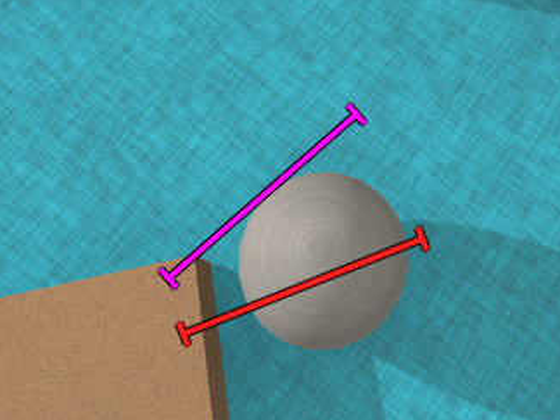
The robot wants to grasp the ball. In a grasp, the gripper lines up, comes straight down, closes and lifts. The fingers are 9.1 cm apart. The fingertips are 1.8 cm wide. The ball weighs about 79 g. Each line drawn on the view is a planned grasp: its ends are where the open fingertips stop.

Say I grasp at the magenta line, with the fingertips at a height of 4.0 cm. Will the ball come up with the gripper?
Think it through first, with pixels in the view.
Open fingertips: [168, 278] and [356, 114]
Way in: clear.
The fingers overlap it by 1.4 cm from their tips.
They meet a corner or a slope.
That's too steep for friction to hold.
Answer: No
